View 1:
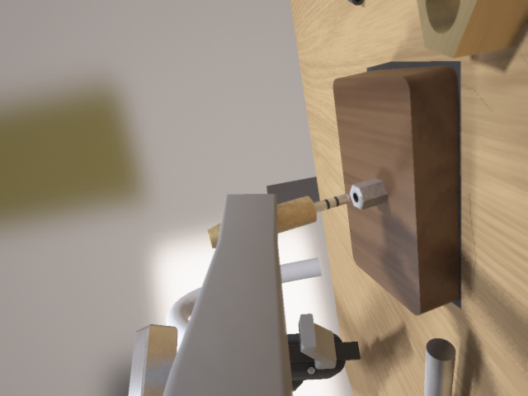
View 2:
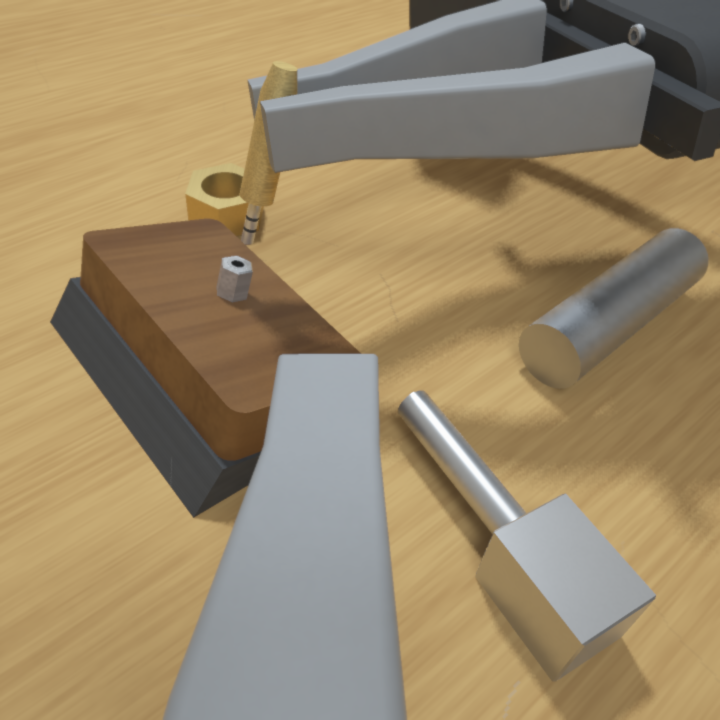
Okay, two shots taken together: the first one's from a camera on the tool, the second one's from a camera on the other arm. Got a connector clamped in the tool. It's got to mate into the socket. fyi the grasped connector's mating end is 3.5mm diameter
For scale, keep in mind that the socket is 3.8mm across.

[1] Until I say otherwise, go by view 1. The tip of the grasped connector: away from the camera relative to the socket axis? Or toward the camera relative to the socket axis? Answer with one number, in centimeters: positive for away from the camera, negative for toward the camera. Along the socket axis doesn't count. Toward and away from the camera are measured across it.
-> -0.42
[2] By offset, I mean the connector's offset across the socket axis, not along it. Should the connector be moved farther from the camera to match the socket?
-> Yes
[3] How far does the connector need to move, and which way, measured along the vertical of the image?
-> 0.7 mm toward the bottom
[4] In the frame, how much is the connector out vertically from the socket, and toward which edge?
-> 0.7 mm, toward the top edge
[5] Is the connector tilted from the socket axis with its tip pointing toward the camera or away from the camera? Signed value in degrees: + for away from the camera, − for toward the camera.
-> 0
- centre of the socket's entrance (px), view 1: [355, 197]
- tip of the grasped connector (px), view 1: [347, 198]
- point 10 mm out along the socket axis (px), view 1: [330, 205]
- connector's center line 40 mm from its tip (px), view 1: [237, 231]
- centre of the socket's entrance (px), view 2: [237, 263]
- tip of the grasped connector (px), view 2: [246, 242]
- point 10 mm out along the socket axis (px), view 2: [244, 232]
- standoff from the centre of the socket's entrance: 0.50 cm
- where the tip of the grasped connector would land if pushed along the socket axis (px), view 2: [243, 257]
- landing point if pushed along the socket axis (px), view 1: [360, 194]
